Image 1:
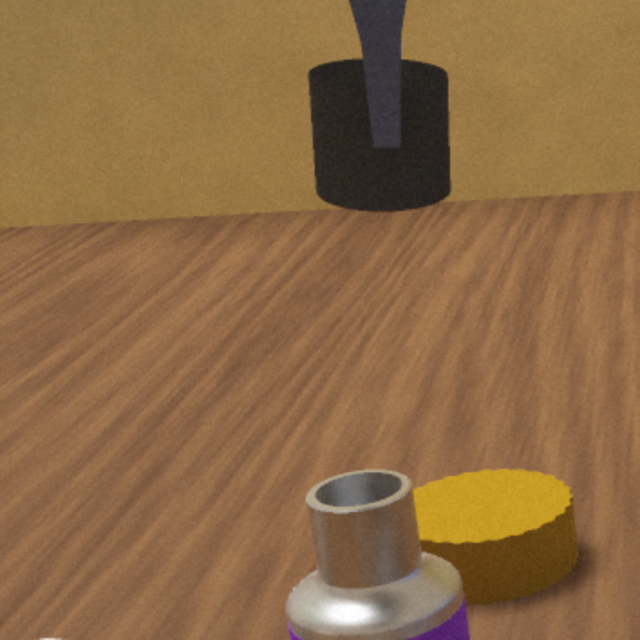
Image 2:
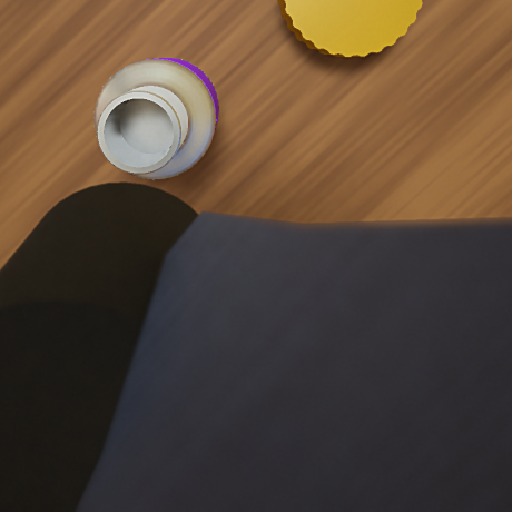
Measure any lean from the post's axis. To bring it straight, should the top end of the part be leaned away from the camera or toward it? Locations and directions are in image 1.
Lean it 7 degrees away from the camera.
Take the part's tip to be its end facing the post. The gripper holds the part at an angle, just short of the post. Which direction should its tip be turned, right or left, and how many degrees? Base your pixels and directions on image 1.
Right, 5 degrees
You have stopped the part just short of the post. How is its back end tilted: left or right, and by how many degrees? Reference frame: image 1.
Right, 5°
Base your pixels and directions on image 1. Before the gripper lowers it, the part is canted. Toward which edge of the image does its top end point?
Right
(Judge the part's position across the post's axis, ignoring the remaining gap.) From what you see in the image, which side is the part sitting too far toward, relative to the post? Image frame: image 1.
The right
